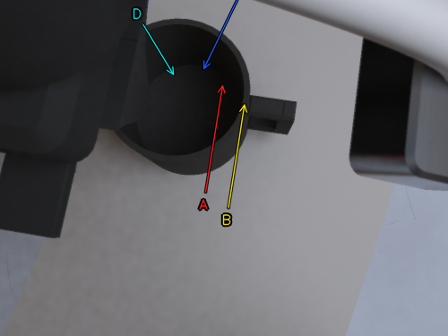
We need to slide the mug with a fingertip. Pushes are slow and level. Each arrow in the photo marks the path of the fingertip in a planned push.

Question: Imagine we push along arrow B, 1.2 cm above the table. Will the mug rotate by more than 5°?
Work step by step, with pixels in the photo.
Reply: The push goes from (228, 207) to (244, 104).
In the photo, it goes mostly up.
The center of mass is at (194, 108). Projected to the push's height, it's at (197, 115).
The push's line passes right of the center of mass.
Pushing up, right of the center of mass, turns it counterclockwise.
Answer: Yes.
